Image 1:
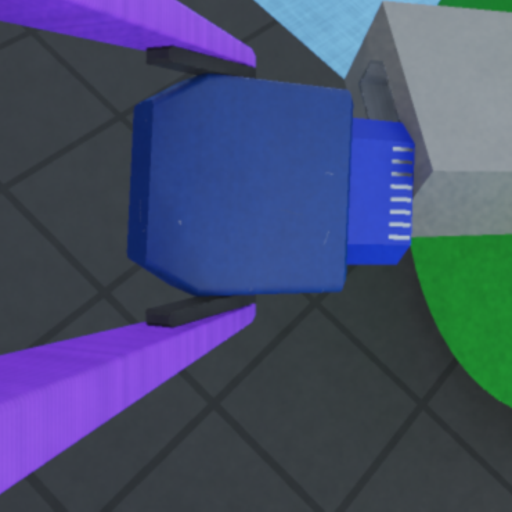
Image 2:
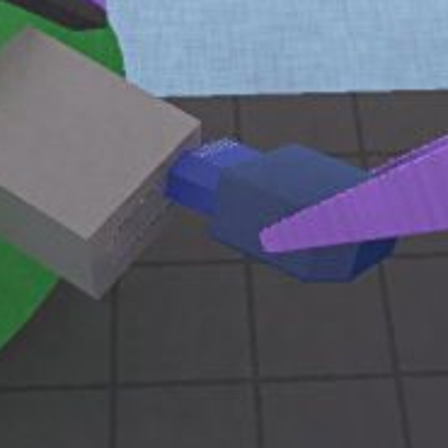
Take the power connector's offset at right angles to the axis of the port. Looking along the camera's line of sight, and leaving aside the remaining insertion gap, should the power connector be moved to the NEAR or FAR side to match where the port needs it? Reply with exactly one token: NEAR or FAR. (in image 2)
NEAR

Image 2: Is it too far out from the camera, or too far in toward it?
Too far out from the camera, 6.8 mm.

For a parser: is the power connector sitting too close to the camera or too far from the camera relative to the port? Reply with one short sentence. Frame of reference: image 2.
It is too far from the camera.

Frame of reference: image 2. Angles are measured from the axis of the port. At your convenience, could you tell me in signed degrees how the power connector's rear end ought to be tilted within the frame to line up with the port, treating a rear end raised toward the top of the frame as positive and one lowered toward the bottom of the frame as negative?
-6°

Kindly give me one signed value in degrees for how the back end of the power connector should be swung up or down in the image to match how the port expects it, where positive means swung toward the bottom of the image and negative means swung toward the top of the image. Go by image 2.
+6°

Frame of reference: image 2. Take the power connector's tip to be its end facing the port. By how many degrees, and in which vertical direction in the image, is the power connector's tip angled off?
6° down

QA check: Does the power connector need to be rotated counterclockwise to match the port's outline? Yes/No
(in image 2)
Yes

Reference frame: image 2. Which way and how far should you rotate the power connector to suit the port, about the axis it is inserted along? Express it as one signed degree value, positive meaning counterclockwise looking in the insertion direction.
+32°

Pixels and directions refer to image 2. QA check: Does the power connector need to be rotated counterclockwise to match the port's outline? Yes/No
Yes

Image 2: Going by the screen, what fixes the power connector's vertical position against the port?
Bring it lower

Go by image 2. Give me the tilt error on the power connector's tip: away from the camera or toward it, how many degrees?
Away from the camera, 6°

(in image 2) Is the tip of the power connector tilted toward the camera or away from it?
away
